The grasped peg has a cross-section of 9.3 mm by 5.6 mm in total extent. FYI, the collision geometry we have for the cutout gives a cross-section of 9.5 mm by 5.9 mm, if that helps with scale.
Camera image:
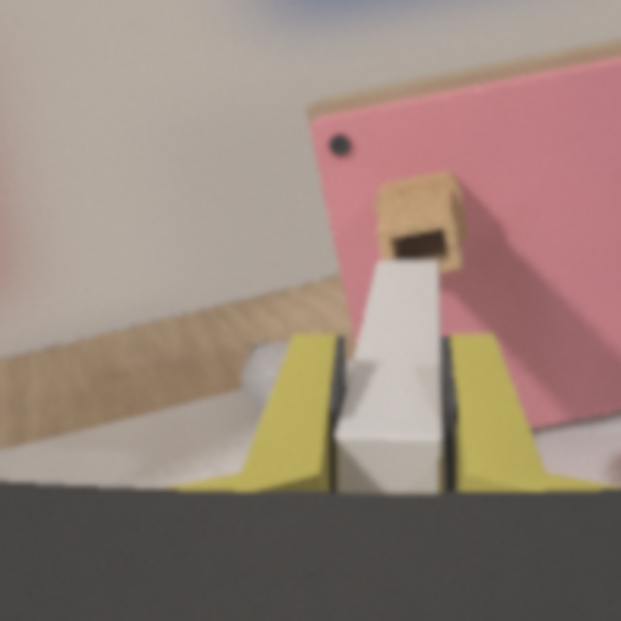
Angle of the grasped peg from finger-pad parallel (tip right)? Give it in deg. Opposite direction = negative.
2
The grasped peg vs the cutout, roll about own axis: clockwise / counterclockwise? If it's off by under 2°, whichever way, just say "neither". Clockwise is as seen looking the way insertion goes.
Clockwise
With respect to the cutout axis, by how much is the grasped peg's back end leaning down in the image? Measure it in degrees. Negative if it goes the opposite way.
0
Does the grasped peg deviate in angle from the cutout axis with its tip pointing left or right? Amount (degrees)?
0°
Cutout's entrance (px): (420, 249)
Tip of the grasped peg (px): (408, 279)
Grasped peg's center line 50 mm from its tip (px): (398, 375)
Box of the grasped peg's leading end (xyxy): [377, 261, 438, 297]
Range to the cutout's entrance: 19.9 cm
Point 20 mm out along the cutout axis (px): (419, 272)
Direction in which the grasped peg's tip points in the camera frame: [0.03, -0.12, 0.99]
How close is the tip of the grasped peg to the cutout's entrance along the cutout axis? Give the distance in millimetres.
Hard to tell when looking along the axis: roughly 19 to 40 mm. A side view would settle it.
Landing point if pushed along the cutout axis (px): (410, 251)
